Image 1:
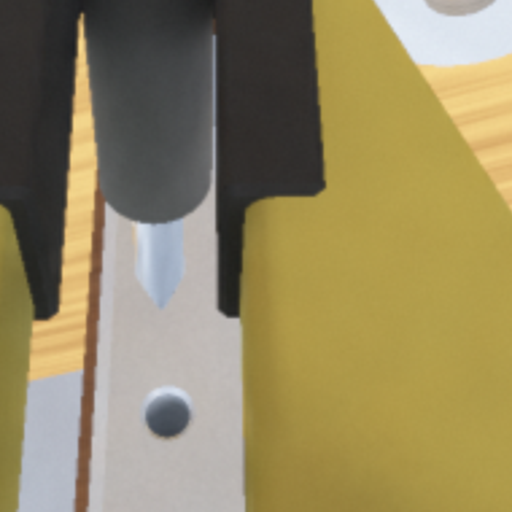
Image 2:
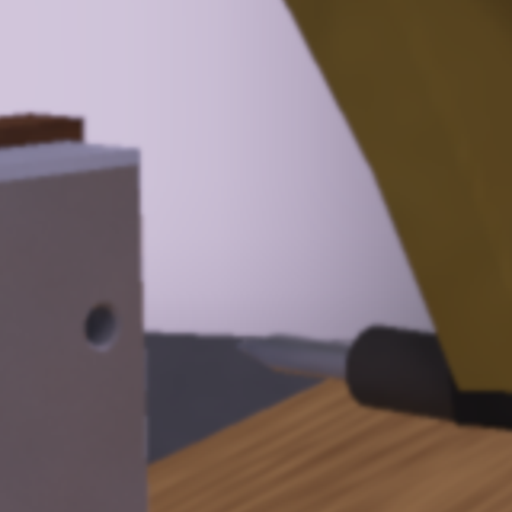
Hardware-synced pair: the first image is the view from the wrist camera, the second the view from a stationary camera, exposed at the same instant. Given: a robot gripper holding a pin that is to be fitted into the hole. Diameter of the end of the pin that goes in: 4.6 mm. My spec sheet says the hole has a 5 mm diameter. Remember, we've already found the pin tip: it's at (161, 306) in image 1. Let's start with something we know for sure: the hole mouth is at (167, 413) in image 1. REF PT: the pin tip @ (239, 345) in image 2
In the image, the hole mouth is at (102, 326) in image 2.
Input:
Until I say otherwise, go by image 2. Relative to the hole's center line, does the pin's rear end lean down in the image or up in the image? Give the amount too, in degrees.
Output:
0 degrees
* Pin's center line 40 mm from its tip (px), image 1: (149, 42)
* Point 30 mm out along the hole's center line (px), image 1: (161, 276)
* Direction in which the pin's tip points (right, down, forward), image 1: [-0.01, 0.70, 0.71]
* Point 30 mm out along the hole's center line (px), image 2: (271, 351)
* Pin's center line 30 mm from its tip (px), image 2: (422, 373)
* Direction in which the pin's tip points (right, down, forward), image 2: [-0.72, -0.07, 0.69]
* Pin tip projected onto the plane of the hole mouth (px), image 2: (103, 325)
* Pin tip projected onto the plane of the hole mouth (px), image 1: (167, 414)
